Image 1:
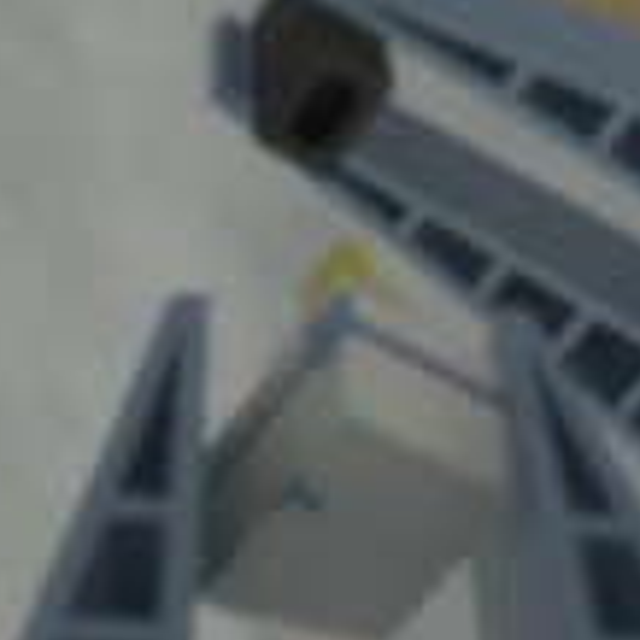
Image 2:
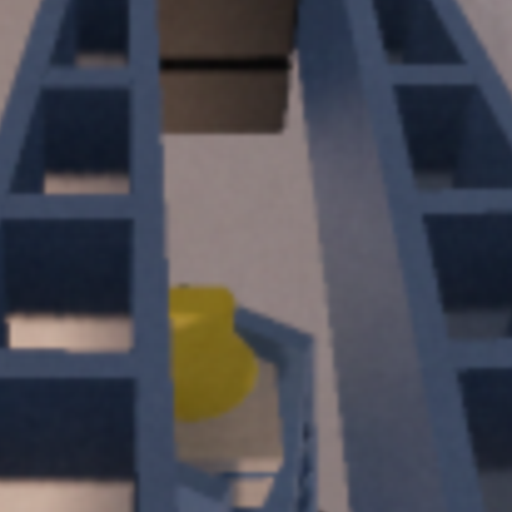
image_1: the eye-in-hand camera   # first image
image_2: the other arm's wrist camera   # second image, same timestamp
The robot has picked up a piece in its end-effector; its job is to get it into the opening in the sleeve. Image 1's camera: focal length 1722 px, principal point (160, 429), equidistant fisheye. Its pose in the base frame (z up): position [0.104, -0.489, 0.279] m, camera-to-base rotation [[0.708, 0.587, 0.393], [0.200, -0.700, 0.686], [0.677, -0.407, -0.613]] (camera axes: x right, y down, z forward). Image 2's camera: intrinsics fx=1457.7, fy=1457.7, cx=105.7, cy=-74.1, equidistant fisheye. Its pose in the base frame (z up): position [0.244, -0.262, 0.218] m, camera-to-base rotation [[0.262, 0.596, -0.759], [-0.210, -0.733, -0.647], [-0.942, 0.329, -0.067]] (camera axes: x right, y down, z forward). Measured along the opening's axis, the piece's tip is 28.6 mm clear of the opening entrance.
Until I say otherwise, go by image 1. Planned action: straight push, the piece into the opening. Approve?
Yes. It's lined up and straight, so slide it straight in.

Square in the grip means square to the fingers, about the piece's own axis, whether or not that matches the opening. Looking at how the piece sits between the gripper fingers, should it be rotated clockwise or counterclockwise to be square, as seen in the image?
Counterclockwise
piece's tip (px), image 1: (335, 276)
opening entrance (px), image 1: (323, 114)
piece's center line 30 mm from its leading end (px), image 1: (352, 521)
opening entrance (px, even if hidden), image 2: (212, 102)
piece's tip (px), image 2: (198, 299)
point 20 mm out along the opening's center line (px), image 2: (201, 246)
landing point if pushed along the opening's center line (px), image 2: (212, 102)
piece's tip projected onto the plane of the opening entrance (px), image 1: (323, 115)

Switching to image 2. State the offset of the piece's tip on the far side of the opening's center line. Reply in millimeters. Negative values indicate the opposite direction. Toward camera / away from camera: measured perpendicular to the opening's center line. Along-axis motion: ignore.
0
